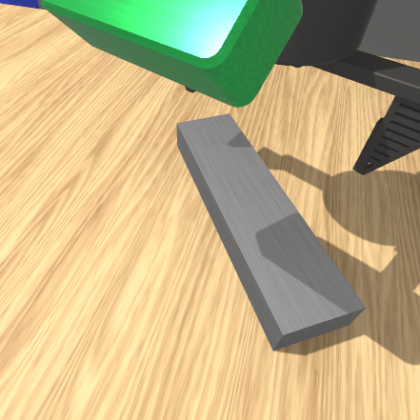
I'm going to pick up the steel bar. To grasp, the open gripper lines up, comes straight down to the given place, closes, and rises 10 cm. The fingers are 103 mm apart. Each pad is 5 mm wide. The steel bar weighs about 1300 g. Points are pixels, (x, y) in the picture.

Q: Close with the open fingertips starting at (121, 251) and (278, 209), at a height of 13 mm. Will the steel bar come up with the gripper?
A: No
